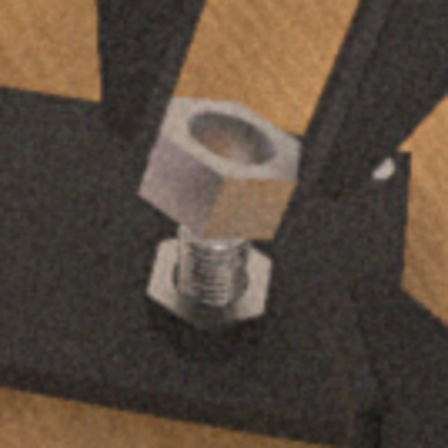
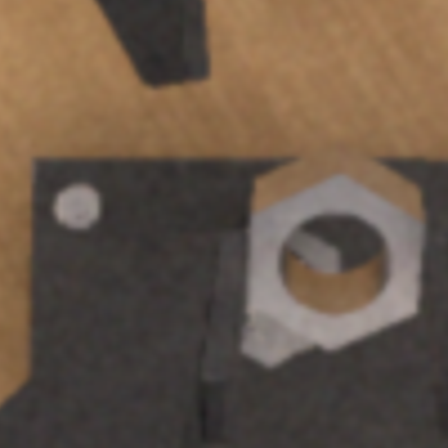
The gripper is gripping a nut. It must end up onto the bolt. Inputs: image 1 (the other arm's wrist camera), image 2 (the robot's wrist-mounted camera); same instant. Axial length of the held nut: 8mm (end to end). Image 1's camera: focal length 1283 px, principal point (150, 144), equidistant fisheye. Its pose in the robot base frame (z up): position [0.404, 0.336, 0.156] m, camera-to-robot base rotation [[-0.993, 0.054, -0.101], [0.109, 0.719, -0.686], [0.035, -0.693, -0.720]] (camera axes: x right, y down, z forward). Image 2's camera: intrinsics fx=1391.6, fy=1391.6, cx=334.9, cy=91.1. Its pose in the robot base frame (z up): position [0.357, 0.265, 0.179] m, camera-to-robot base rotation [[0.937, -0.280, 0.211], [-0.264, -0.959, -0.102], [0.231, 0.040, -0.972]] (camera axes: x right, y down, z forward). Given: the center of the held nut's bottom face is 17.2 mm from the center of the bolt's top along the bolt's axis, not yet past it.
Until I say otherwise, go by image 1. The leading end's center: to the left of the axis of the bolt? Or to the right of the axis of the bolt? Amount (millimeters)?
left, 1.4 mm

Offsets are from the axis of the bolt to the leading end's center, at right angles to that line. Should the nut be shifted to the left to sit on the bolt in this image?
No

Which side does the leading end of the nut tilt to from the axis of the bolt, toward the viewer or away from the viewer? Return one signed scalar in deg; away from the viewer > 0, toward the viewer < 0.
-17.5

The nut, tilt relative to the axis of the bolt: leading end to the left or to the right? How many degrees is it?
left, 13.4 deg

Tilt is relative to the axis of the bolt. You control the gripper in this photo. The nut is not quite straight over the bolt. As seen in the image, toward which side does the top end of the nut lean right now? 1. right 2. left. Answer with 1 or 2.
1

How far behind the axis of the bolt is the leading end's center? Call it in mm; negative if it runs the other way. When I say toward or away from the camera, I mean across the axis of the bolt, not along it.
-11.8

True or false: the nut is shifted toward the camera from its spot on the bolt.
True
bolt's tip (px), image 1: (217, 219)
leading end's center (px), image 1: (208, 198)
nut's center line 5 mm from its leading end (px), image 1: (222, 163)
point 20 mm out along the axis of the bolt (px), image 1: (229, 111)
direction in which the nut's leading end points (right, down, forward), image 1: [-0.30, 0.83, 0.48]
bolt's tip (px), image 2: (292, 310)
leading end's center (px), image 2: (334, 224)
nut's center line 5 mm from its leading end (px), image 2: (335, 247)
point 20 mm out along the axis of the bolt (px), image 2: (334, 349)
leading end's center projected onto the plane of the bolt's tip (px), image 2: (299, 204)
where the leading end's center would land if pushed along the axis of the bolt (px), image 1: (198, 289)

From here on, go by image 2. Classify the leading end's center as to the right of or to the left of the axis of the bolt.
right

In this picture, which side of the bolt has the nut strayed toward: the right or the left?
It has strayed toward the right.
